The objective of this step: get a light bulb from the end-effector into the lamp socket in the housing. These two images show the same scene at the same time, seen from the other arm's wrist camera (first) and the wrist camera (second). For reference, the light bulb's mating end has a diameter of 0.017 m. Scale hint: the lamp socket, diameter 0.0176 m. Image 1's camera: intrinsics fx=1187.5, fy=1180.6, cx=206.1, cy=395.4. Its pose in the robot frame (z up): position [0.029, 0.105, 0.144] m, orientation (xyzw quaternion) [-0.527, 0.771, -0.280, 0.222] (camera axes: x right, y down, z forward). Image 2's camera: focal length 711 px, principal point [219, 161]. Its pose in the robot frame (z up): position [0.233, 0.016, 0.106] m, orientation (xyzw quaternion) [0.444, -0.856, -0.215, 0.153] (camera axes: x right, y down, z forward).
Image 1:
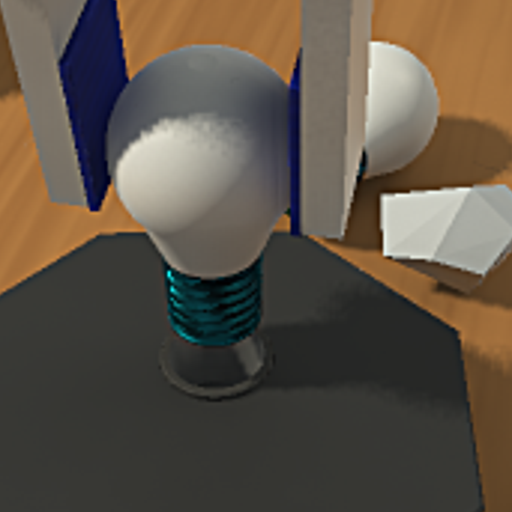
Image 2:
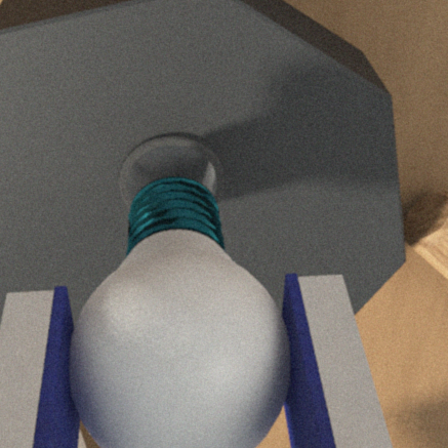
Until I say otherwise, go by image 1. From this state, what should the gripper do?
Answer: It's lined up and straight, so push it straight in.
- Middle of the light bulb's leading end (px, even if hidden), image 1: [215, 315]
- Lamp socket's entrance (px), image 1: [216, 353]
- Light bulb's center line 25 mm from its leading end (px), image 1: [209, 205]
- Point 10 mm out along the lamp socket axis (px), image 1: [214, 314]
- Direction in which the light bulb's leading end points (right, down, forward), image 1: [0.04, 0.66, 0.75]
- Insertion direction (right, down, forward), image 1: [0.05, 0.67, 0.74]
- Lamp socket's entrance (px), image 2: [172, 184]
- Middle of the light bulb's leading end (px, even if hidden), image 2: [174, 212]
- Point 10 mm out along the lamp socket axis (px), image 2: [172, 213]
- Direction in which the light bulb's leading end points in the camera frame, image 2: [-0.08, -0.51, 0.86]
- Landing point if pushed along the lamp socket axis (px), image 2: [173, 184]
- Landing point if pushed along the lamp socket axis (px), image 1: [217, 353]
